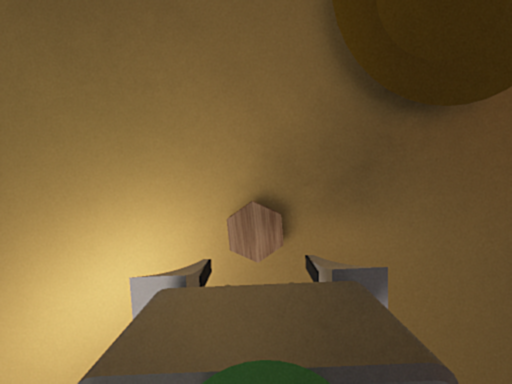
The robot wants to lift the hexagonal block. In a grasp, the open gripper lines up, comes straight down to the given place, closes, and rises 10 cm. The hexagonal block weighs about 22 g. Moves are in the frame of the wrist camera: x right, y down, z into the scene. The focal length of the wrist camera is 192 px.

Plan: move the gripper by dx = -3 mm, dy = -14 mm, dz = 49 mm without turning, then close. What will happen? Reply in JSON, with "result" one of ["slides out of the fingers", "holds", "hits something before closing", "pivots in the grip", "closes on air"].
{"result": "holds"}

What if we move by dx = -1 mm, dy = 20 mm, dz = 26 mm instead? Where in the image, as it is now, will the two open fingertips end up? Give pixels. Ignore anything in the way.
(216, 275) and (297, 272)

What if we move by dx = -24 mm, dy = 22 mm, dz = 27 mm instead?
(193, 277) and (273, 274)

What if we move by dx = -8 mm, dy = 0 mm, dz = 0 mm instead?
(202, 265) and (295, 261)

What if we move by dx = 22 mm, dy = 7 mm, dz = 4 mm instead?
(239, 272) and (330, 268)

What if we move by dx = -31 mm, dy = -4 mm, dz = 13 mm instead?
(181, 255) and (267, 251)

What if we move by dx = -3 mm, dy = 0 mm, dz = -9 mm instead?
(205, 269) and (304, 265)

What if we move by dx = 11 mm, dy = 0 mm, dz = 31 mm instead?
(230, 253) and (308, 250)
